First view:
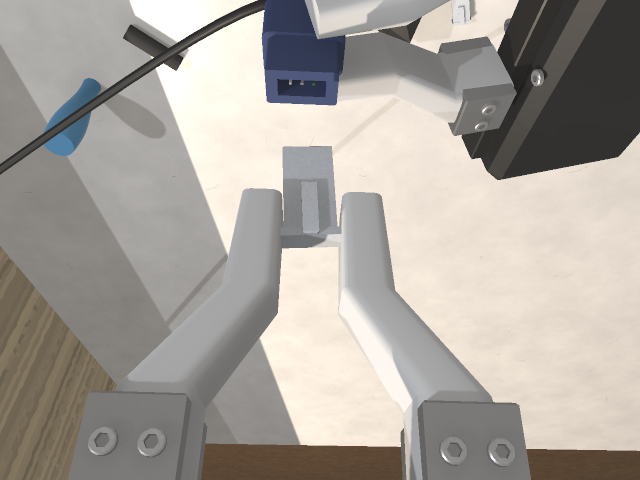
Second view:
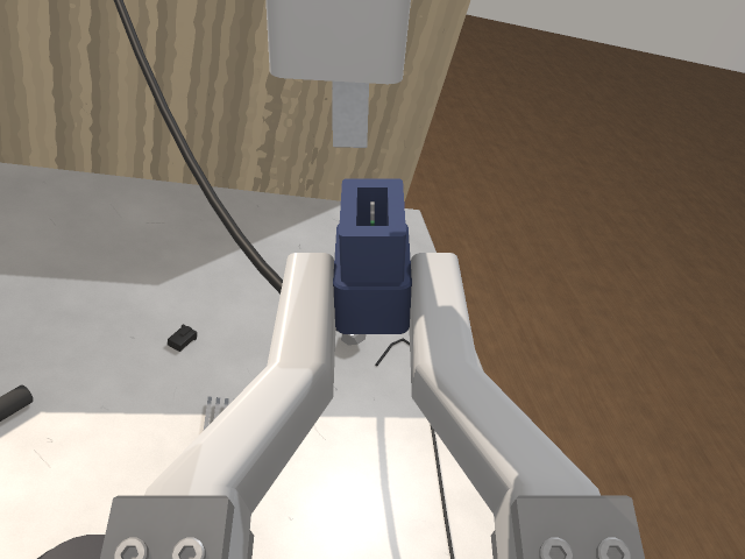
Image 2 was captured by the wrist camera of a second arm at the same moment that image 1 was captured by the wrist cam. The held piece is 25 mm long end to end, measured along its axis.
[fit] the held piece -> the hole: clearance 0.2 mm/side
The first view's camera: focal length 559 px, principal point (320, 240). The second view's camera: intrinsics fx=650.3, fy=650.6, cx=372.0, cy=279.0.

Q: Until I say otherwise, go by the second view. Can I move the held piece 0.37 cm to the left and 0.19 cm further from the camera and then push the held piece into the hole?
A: Not yet. That move goes the wrong way. Tilt the held piece's rear end 4° further from the camera, pivoting on its tip. Move the held piece 0.37 cm to the right and 0.19 cm further from the camera. Then guide it straight in.
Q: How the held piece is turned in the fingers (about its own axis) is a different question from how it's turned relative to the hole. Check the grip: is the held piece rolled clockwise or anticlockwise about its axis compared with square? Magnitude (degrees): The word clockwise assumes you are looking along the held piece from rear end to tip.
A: 0°
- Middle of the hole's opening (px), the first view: (301, 88)
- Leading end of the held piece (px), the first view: (307, 152)
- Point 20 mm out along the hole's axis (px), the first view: (298, 152)
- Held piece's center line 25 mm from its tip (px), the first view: (310, 241)
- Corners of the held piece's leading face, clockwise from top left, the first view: (282, 145), (331, 145), (330, 158), (283, 159)
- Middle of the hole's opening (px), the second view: (372, 205)
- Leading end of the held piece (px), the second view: (350, 128)
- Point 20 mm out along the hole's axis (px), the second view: (372, 107)
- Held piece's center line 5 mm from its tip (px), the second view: (350, 101)
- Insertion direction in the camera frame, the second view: [0.00, 0.75, 0.67]
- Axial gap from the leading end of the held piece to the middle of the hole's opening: 1.73 cm
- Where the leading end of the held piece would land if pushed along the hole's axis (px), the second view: (352, 212)
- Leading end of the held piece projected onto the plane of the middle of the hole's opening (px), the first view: (309, 98)
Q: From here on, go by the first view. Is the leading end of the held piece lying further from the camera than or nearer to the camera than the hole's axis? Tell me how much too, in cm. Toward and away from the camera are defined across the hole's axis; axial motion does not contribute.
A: Further, 0.36 cm
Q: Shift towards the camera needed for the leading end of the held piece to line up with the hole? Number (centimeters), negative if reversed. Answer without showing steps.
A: 0.36
